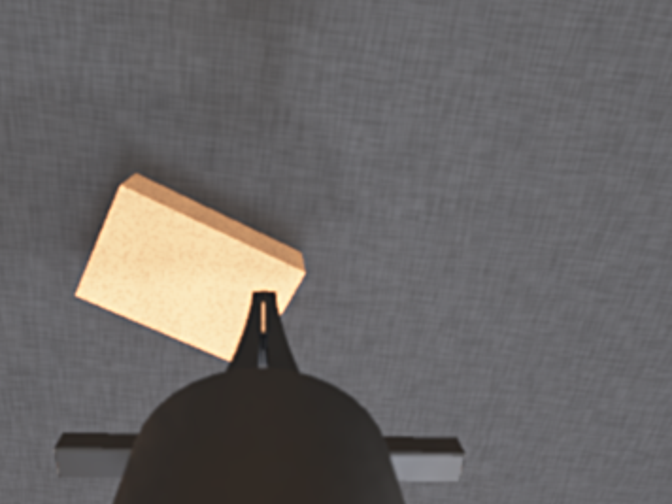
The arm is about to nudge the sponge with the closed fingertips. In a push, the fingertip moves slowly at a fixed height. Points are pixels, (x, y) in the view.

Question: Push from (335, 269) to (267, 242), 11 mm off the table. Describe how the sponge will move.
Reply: It slides, and turns counterclockwise by about 15° (seen from above).
